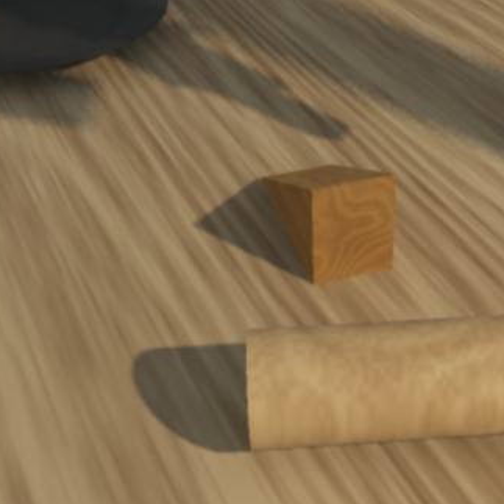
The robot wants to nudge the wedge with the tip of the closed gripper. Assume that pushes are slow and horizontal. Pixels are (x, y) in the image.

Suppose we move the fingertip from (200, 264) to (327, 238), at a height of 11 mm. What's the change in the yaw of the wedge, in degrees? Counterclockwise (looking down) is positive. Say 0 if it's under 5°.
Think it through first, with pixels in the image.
In the image, it goes mostly right.
The center of mass is at (331, 208). Projected to the push's height, it's at (331, 217).
The push's line passes below the center of mass.
Pushing right, below the center of mass, turns it counterclockwise.
Answer: 27
